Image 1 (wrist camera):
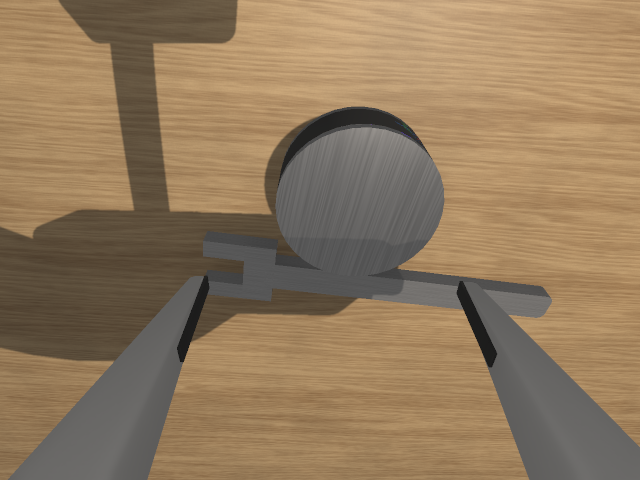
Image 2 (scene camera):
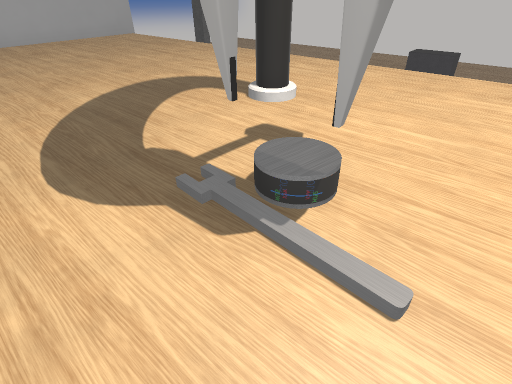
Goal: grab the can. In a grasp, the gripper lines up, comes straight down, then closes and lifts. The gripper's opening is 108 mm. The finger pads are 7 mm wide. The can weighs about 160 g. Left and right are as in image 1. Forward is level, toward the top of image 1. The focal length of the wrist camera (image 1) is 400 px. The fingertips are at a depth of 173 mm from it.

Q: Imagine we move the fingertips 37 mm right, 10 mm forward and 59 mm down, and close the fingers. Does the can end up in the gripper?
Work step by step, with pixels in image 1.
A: Open fingertips: (299, 197) and (497, 202)
Their height above the table: 19 mm
Way in: a finger hits the can at (296, 216).
Answer: No
